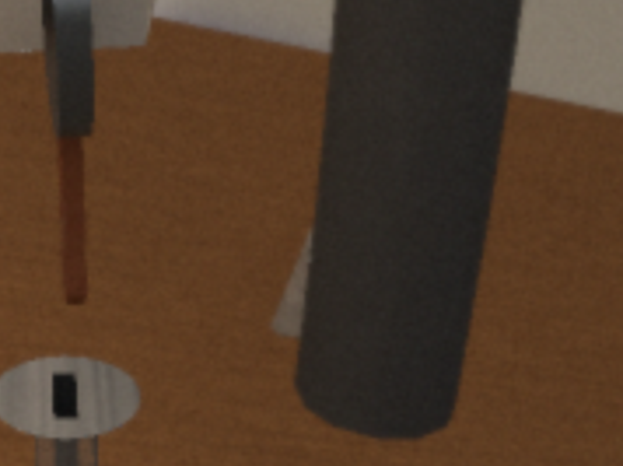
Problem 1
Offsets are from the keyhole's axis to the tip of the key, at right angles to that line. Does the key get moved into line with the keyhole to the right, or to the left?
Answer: left
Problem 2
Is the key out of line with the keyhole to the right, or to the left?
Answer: right
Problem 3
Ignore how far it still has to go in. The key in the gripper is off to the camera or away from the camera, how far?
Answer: Away from the camera, 12.6 mm.
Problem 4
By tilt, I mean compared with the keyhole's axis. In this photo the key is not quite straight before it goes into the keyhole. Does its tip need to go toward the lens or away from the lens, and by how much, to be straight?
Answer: Toward the lens, 10°
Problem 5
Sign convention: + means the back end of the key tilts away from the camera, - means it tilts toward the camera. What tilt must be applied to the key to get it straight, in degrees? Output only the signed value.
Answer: +10
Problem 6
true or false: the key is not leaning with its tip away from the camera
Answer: false
